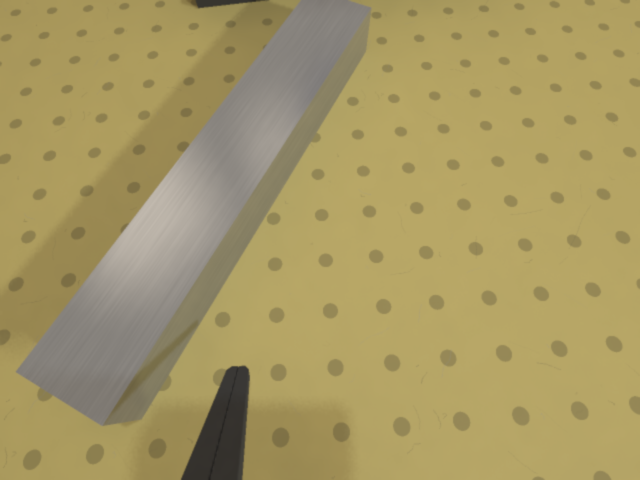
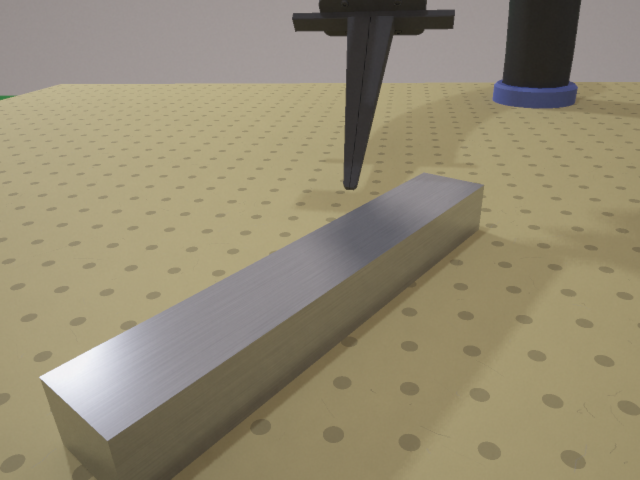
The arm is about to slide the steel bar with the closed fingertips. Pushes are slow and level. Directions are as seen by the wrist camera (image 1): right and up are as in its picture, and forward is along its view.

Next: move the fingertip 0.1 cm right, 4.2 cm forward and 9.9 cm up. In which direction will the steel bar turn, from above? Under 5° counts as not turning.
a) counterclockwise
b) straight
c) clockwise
b
